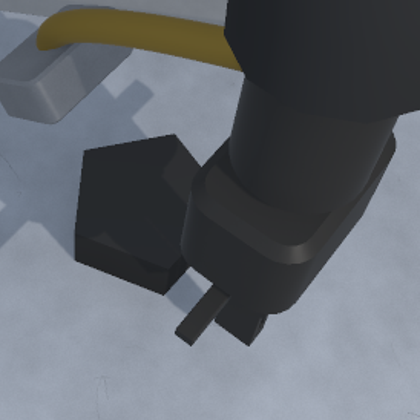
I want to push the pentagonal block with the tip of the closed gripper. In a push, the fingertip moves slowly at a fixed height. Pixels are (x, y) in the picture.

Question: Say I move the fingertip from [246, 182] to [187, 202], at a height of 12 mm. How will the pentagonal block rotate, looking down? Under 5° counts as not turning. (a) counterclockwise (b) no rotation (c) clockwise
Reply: b
